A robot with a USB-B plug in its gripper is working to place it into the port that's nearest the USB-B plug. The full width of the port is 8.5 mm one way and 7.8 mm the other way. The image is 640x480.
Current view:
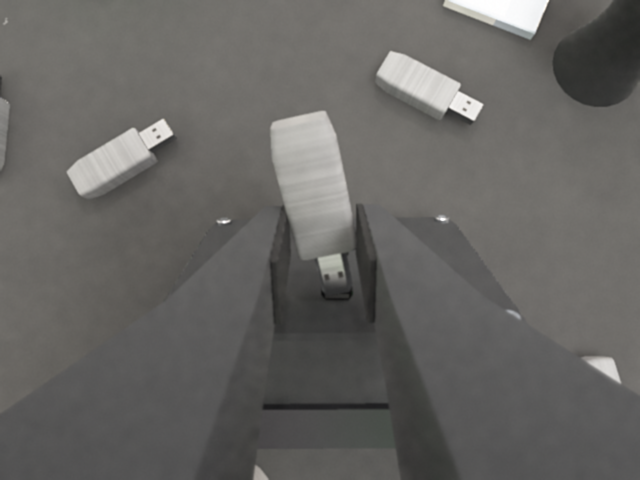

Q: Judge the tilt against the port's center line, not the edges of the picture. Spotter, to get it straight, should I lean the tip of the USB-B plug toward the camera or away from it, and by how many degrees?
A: Toward the camera, 4°
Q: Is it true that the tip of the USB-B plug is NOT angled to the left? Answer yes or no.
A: yes
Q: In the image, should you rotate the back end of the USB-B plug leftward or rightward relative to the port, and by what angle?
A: Rightward, 11°
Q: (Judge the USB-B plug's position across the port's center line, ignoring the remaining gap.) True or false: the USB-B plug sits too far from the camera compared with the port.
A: False
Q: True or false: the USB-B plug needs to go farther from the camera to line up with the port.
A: True
